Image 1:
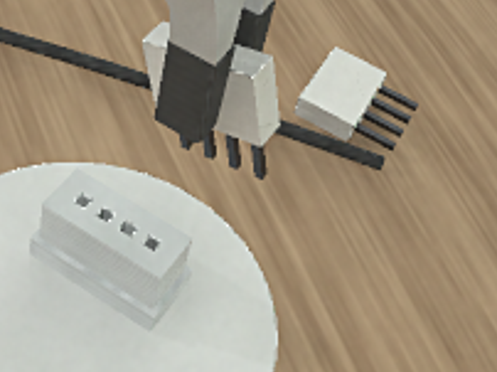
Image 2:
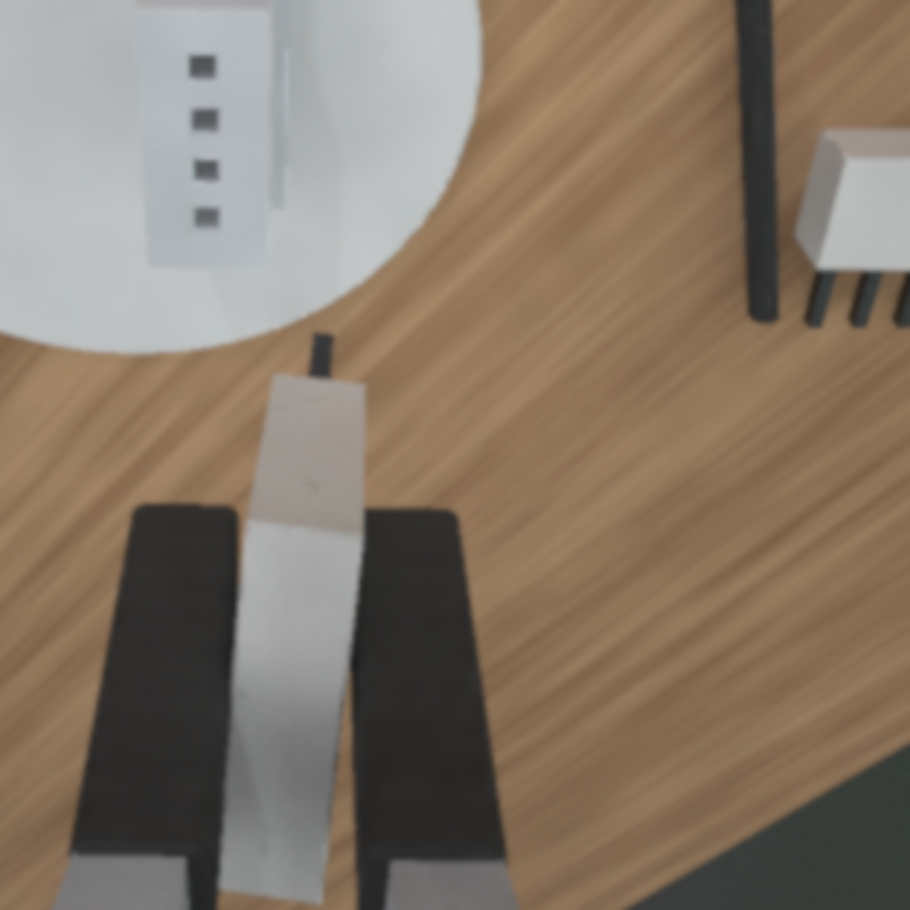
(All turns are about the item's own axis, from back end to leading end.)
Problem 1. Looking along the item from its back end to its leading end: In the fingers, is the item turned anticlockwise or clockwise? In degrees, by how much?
4° clockwise

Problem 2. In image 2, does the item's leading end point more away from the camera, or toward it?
away
